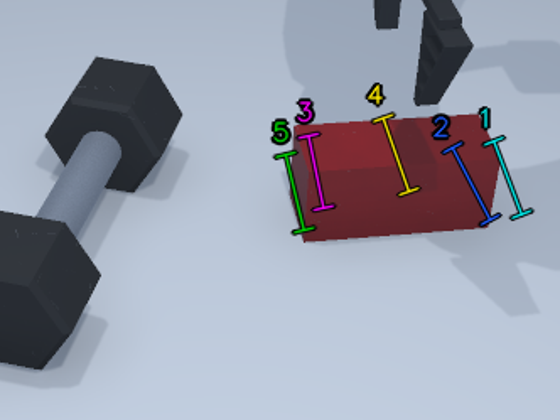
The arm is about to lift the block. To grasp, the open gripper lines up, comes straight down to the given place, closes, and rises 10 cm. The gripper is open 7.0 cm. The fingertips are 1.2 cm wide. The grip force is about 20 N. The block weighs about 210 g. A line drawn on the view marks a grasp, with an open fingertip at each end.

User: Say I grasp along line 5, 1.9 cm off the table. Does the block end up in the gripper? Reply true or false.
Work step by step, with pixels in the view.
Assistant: Open fingertips: (285, 154) and (303, 230)
Way in: clear.
The fingers overlap it by 3.1 cm from their tips.
Width at the pads: 4.3 cm
Once gripped, the pads press on it head-on.
Weight: about 210 g
Center of mass: (392, 177), 5.4 cm horizontally from the middle of where it's gripped
The pads can hold that.
Answer: true
